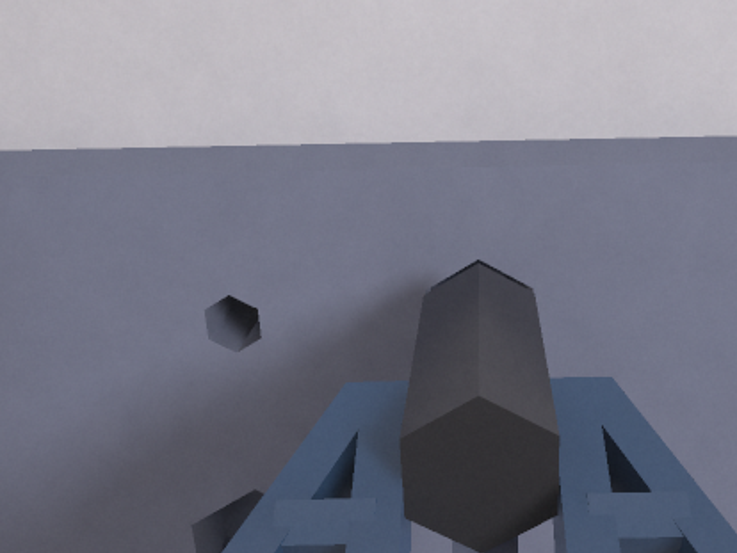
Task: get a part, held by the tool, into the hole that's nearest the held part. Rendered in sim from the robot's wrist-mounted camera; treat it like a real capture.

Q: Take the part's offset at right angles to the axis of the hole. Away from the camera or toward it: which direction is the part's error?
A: Toward the camera.
